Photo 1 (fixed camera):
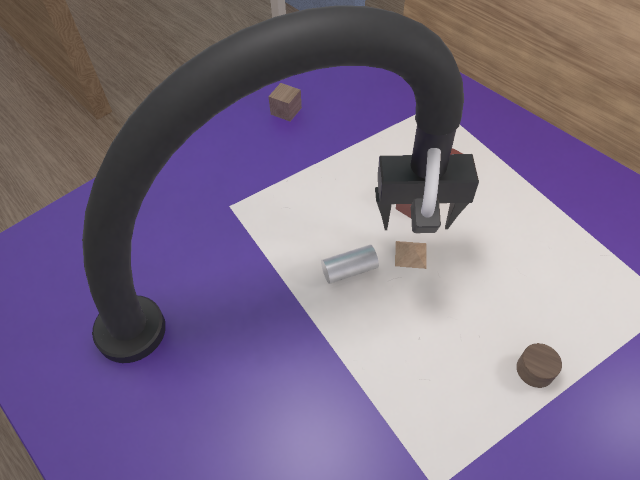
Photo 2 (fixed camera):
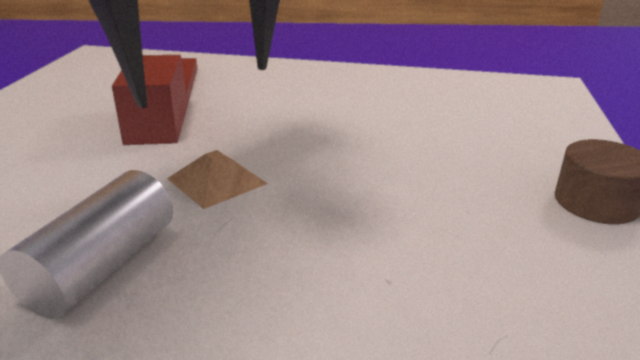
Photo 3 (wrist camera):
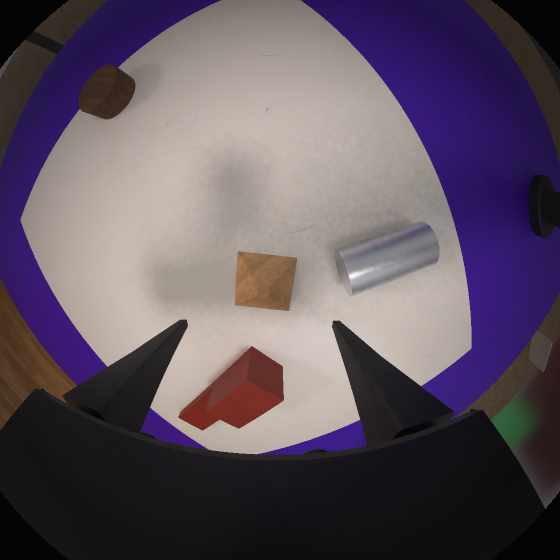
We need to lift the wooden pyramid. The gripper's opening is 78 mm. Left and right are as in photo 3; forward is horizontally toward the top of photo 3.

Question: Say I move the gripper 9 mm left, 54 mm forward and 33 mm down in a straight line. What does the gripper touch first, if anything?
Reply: Nothing
